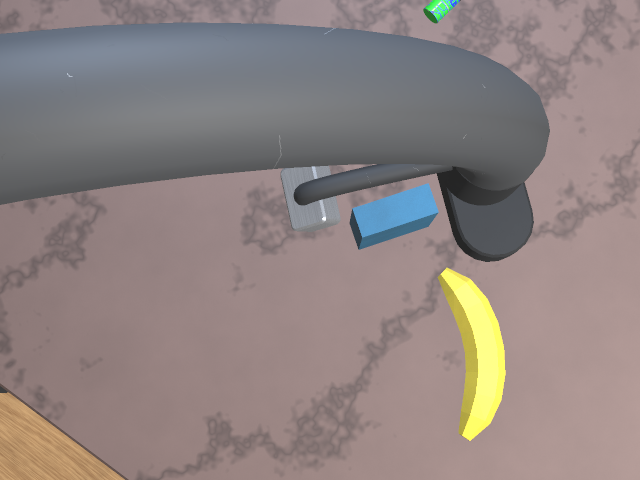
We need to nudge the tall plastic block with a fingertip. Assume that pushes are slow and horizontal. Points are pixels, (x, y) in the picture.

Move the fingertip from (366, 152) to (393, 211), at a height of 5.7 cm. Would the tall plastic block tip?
Yes
